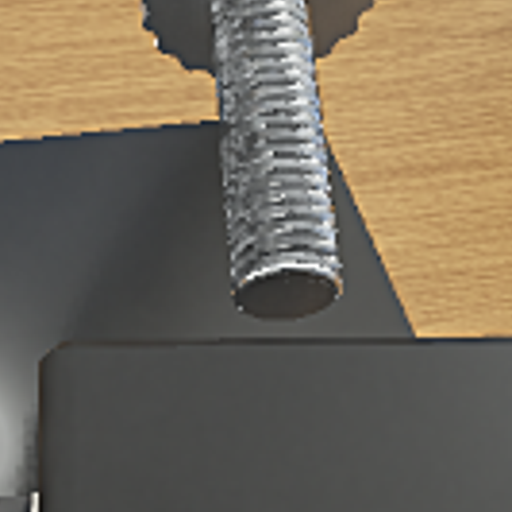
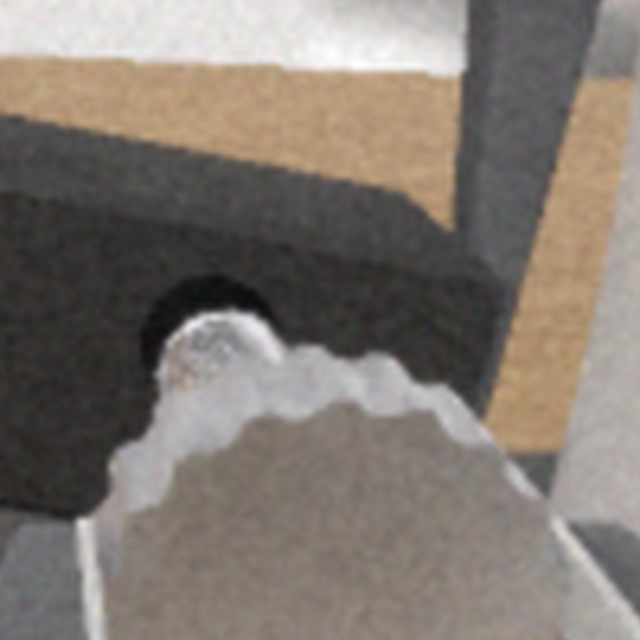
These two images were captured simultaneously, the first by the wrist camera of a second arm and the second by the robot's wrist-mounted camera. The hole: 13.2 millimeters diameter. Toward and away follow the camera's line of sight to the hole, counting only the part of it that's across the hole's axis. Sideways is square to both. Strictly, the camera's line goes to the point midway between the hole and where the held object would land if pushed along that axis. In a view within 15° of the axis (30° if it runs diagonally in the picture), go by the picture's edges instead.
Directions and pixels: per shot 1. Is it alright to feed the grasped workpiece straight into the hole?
Yes. It's lined up and straight, so push it straight in.
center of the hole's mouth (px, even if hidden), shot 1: (294, 384)
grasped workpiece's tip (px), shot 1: (287, 297)
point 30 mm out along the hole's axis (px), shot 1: (272, 142)
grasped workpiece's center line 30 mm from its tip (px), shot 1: (265, 69)
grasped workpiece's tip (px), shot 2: (223, 374)
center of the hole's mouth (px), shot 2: (209, 344)
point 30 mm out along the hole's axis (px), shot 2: (254, 451)
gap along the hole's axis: 10.1 mm
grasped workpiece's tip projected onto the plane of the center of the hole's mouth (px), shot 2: (209, 342)
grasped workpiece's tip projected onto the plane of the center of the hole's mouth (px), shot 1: (295, 383)
